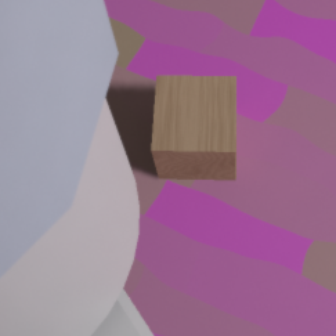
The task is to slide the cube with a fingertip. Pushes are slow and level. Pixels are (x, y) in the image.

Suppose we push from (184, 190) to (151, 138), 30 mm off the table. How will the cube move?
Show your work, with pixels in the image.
In the image, it goes mostly up.
The center of mass is at (196, 128). Projected to the push's height, it's at (195, 117).
The push's line passes left of the center of mass.
Pushing up, left of the center of mass, turns it clockwise.
Answer: It slides, and turns clockwise by about 30° (seen from above).
